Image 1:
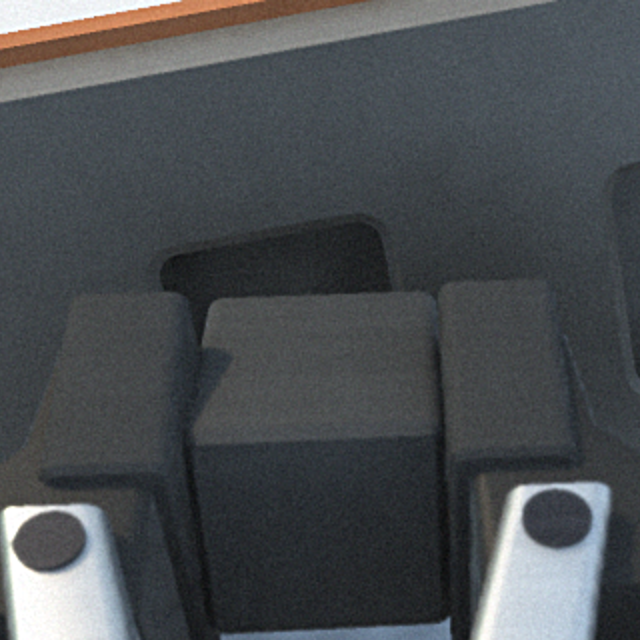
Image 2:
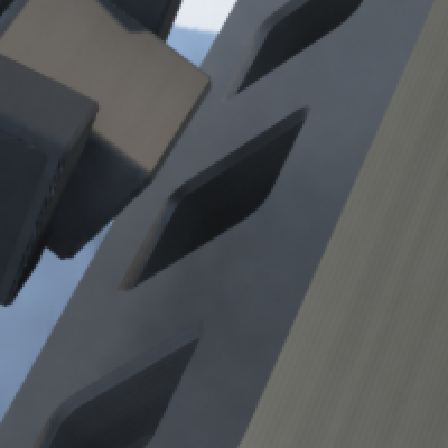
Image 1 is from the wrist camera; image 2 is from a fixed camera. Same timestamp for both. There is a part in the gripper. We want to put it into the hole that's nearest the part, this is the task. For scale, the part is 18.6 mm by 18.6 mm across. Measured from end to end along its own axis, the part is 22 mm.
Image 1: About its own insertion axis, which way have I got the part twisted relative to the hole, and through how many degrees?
Clockwise, through 9 degrees.
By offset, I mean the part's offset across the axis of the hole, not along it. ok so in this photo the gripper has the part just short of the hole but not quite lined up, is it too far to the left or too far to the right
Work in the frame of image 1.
too far to the right
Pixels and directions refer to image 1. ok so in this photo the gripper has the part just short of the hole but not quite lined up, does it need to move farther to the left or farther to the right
farther to the left
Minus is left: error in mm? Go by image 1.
4.1 mm
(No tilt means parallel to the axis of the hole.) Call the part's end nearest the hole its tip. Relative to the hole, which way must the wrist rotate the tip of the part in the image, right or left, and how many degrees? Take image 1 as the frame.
Right, 4 degrees
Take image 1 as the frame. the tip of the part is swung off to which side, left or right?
left
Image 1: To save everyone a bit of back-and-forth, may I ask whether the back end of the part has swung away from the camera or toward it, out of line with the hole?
Away
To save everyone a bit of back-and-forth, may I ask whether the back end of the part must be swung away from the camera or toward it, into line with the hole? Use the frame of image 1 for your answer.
Toward
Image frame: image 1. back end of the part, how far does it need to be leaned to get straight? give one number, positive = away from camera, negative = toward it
-10°
